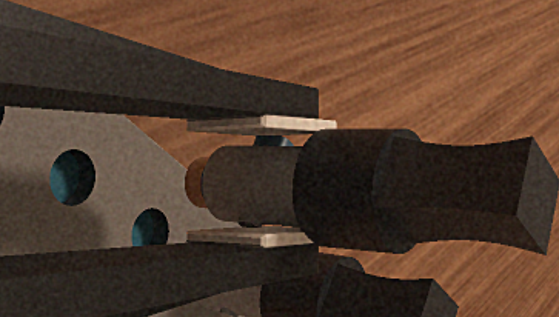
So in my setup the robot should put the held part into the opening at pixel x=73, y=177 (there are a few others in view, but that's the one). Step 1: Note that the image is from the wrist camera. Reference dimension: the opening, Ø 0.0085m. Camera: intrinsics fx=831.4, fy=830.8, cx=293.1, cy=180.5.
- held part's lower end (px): (201, 182)
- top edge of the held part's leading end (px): (203, 156)
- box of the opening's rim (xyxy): [49, 149, 95, 205]
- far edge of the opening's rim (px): (95, 179)
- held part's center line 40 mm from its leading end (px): (458, 193)
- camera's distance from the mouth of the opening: 12.8 cm
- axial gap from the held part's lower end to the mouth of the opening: 17.6 mm
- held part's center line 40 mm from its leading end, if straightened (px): (455, 206)
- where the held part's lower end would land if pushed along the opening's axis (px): (118, 174)
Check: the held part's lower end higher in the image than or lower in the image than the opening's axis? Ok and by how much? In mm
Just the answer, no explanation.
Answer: higher, 1.2 mm
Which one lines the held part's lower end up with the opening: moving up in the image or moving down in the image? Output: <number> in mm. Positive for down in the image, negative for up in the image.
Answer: 1.2
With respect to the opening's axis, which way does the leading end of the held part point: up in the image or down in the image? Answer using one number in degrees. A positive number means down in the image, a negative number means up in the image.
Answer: 2.2
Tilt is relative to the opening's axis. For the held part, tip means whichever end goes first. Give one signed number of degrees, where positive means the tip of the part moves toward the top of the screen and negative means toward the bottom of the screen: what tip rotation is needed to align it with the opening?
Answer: 2.2
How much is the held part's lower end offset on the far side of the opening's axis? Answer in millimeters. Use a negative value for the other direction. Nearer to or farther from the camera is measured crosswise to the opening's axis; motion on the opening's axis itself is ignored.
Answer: 8.7
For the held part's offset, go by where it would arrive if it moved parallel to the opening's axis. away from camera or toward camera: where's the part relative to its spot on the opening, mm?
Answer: away from camera, 8.7 mm
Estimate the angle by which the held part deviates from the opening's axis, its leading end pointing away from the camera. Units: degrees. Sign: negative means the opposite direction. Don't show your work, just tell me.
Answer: -0.7
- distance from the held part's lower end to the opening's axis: 8.8 mm
